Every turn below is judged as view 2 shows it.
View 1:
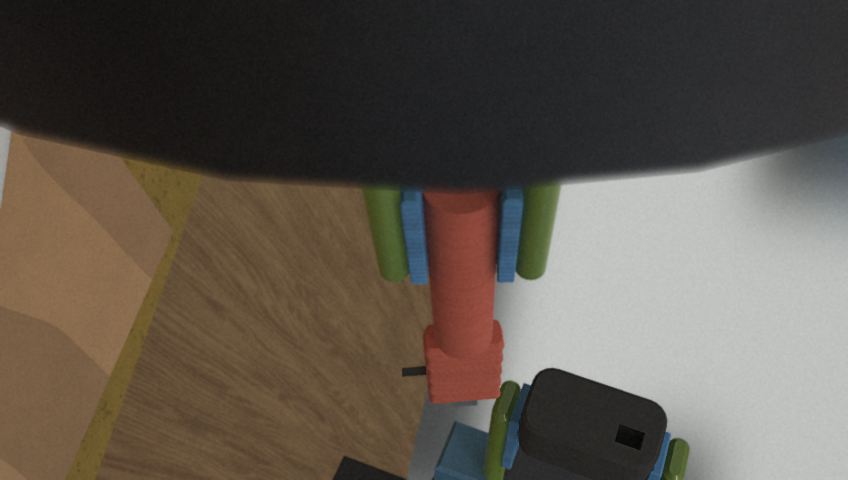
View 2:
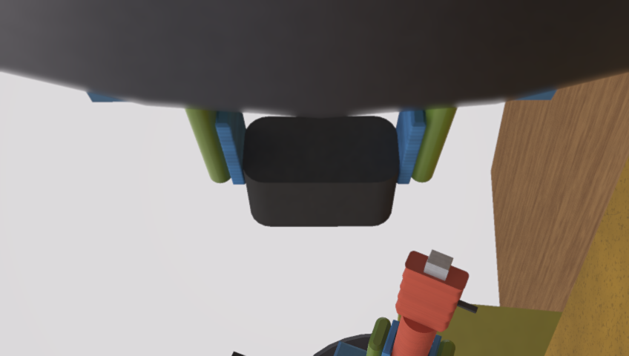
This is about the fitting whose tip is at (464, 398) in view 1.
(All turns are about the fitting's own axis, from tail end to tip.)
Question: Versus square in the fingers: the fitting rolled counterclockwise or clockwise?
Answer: clockwise
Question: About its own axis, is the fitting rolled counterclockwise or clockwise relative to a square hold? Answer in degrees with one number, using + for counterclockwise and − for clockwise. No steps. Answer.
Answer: -4
